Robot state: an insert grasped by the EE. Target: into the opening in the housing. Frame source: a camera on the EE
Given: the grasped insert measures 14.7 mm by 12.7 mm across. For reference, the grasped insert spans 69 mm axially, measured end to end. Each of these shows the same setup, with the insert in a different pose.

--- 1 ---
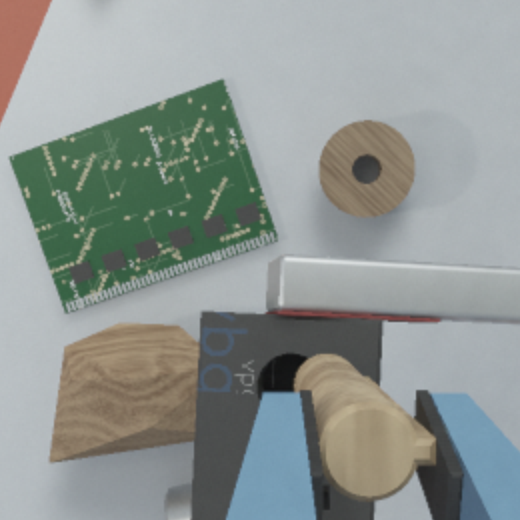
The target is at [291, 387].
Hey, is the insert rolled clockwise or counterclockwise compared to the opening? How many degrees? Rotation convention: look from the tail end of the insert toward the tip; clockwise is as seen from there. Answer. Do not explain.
Counterclockwise, 3 degrees

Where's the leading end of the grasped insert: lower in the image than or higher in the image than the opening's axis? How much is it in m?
Higher, 0.0011 m

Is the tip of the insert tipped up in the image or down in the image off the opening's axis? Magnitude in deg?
Up, 4 degrees

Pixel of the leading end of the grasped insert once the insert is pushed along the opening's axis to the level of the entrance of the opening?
[325, 382]

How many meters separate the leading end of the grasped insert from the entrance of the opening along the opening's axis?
Unclear when looking along the axis: probably 0.0010 to 0.0220 m. A side view would settle it.

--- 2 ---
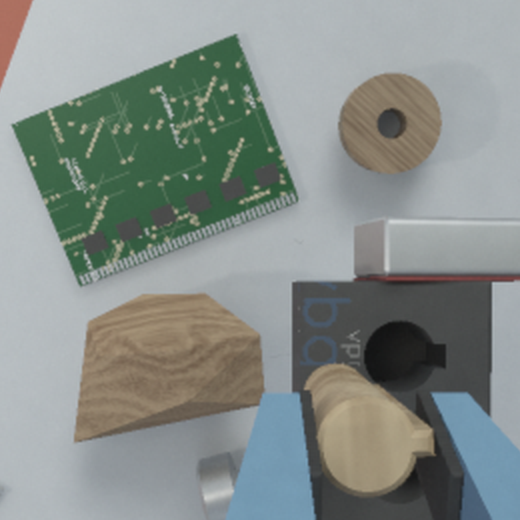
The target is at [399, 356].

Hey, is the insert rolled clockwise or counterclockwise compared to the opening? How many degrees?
Counterclockwise, 4 degrees

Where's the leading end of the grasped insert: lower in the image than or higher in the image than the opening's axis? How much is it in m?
Lower, 0.0075 m

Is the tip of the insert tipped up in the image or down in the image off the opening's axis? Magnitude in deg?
Down, 1 degree

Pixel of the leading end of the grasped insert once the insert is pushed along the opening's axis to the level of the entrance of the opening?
[334, 394]

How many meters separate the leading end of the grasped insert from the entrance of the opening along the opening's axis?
Unclear when looking along the axis: probably 0.0000 to 0.0130 m. A side view would settle it.

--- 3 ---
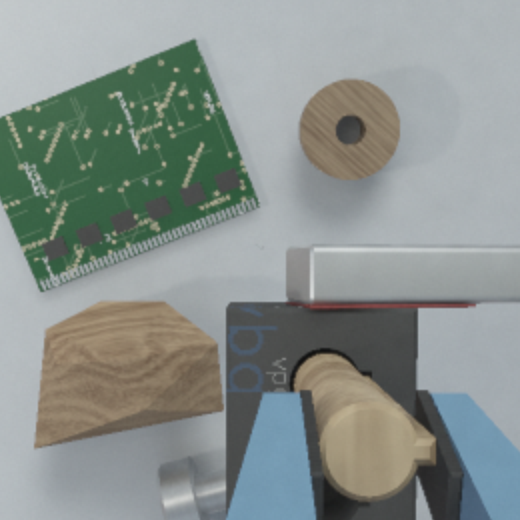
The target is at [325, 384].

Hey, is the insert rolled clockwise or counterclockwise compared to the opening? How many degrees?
0 degrees

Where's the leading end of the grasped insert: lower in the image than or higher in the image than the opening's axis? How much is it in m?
0.0000 m

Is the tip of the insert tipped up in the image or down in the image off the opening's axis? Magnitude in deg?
0 degrees

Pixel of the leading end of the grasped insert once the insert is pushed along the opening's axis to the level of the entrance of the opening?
[325, 384]

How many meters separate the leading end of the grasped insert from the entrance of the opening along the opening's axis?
Unclear when looking along the axis: probably 0.0000 to 0.0130 m. A side view would settle it.

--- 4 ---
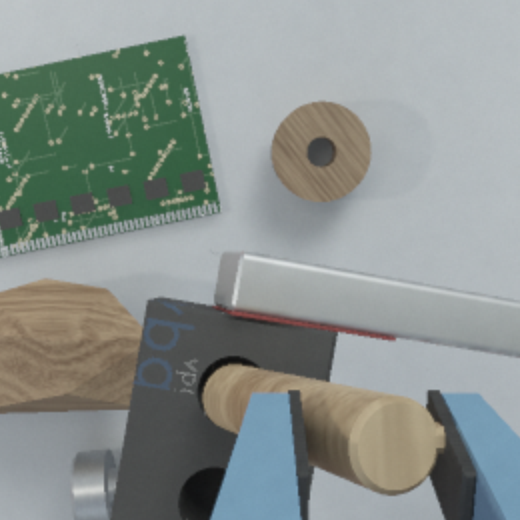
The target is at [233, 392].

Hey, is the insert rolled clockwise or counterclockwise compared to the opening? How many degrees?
Counterclockwise, 13 degrees

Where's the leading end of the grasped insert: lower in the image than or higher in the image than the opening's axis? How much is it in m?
Lower, 0.0005 m

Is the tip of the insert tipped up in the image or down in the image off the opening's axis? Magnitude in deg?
Down, 1 degree

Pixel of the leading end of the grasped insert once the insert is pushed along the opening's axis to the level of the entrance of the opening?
[233, 395]

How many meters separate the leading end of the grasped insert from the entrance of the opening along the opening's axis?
Unclear when looking along the axis: probably 0.0000 to 0.0140 m. A side view would settle it.

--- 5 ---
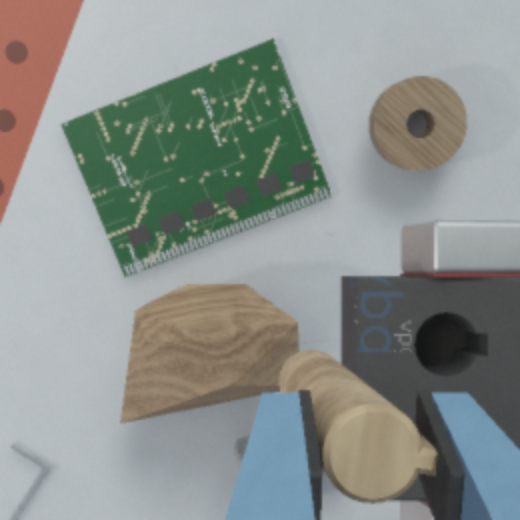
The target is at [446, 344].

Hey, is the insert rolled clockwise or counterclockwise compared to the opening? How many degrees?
Clockwise, 9 degrees

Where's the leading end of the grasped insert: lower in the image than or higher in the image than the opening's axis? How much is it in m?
Lower, 0.0053 m

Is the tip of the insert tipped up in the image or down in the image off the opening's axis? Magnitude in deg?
Up, 1 degree

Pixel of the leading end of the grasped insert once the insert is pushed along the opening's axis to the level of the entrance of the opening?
[303, 367]

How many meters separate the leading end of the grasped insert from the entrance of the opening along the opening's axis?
Unclear when looking along the axis: probably 0.0150 to 0.0370 m. A side view would settle it.

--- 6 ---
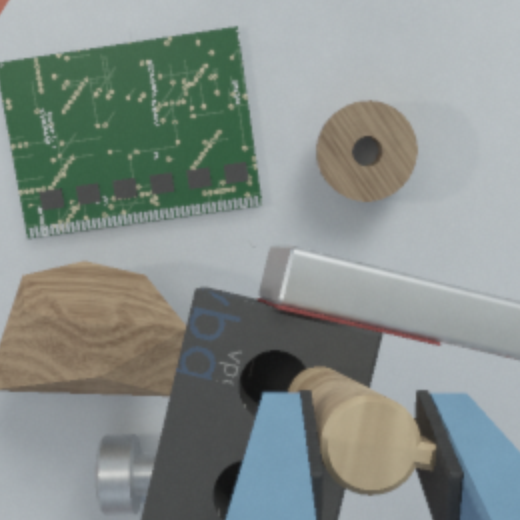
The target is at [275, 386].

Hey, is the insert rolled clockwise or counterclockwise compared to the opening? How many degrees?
Counterclockwise, 2 degrees

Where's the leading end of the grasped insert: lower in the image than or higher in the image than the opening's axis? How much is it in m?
Lower, 0.0024 m

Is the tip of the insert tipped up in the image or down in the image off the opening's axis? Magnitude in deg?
Down, 3 degrees

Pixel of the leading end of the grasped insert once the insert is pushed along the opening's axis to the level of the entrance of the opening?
[319, 398]

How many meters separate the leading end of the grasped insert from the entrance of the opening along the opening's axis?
Unclear when looking along the axis: probably 0.0000 to 0.0110 m. A side view would settle it.

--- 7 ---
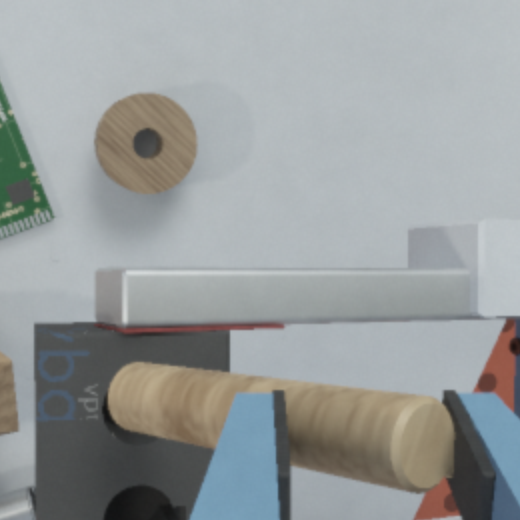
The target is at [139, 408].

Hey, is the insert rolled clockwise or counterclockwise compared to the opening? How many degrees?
Clockwise, 29 degrees

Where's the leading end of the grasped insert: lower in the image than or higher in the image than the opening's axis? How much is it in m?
Higher, 0.0040 m

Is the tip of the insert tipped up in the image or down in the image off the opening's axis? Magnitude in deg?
0 degrees

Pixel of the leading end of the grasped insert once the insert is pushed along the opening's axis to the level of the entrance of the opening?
[128, 388]

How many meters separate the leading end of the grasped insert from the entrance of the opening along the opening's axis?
Unclear when looking along the axis: probably 0.0030 to 0.0220 m. A side view would settle it.

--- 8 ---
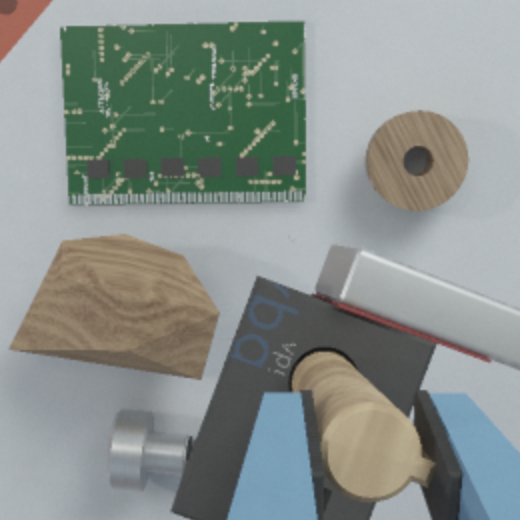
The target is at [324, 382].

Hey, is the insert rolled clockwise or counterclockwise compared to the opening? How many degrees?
0 degrees

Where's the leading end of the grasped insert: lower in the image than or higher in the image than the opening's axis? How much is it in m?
Higher, 0.0001 m

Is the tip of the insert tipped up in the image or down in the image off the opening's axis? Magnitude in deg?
0 degrees

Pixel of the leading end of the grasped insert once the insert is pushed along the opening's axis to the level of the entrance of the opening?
[323, 381]

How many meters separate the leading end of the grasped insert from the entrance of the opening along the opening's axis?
Unclear when looking along the axis: probably 0.0000 to 0.0130 m. A side view would settle it.
